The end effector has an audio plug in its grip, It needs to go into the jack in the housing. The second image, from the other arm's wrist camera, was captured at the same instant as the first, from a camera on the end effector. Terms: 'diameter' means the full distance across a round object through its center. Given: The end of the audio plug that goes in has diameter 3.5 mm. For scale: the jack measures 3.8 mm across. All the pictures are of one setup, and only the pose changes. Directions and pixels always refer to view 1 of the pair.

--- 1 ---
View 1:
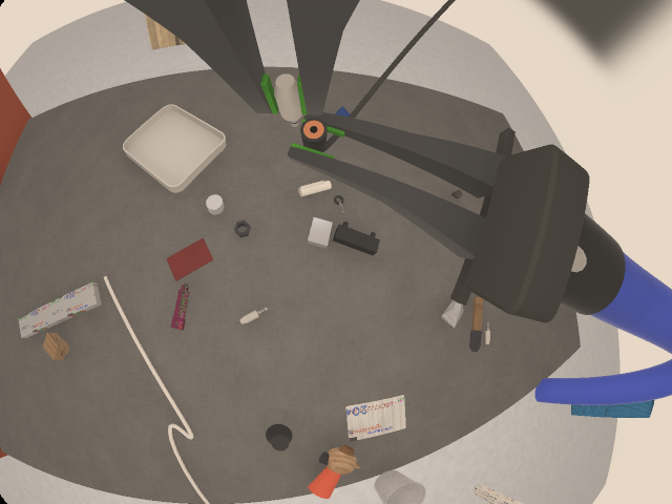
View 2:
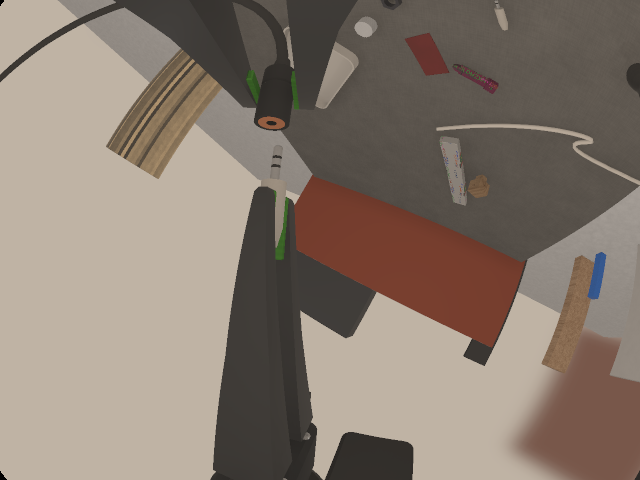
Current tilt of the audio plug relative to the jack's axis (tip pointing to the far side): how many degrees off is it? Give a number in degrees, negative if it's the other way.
0
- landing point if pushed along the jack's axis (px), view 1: (296, 128)

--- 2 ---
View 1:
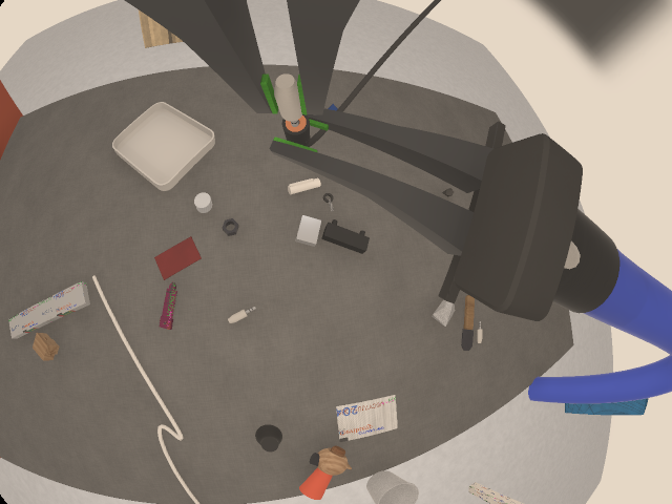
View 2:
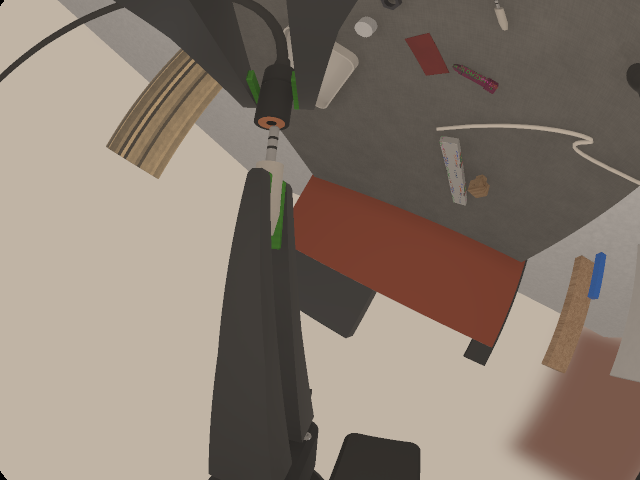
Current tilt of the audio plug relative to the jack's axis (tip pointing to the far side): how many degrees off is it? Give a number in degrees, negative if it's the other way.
0
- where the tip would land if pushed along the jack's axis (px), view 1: (295, 125)

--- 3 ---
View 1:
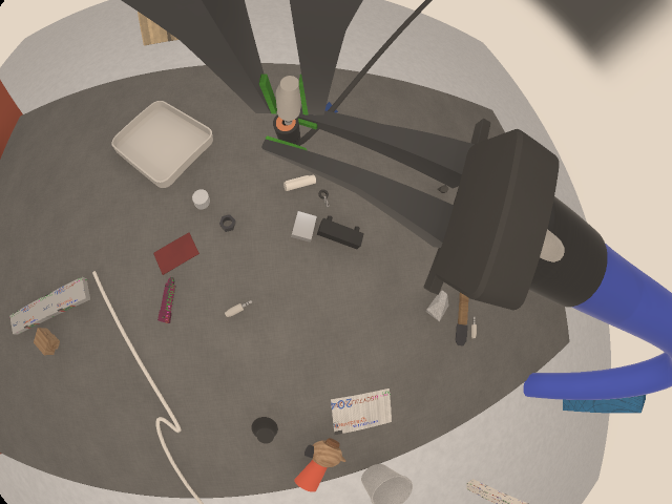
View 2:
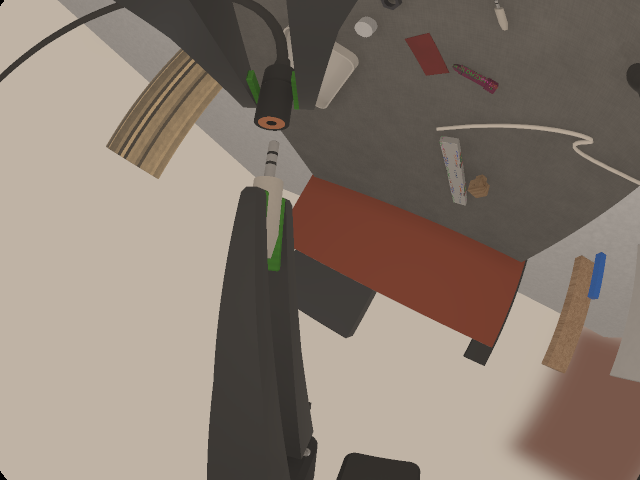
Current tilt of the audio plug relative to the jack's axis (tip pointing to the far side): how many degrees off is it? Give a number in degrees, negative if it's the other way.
4
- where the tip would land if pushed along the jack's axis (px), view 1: (289, 128)
